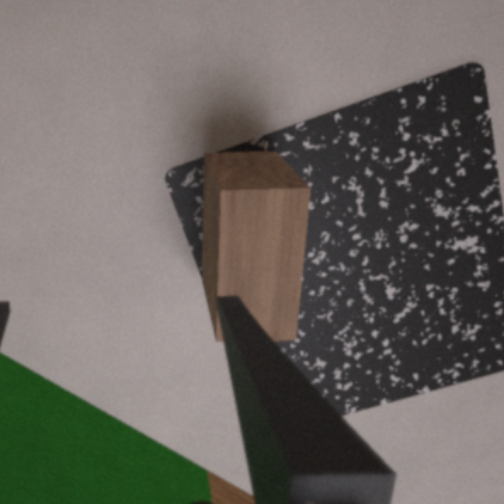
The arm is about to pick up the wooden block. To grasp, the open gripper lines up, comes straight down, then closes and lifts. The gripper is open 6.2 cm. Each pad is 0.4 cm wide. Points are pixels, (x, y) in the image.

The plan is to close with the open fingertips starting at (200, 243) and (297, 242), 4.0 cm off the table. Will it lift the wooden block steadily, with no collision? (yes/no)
yes
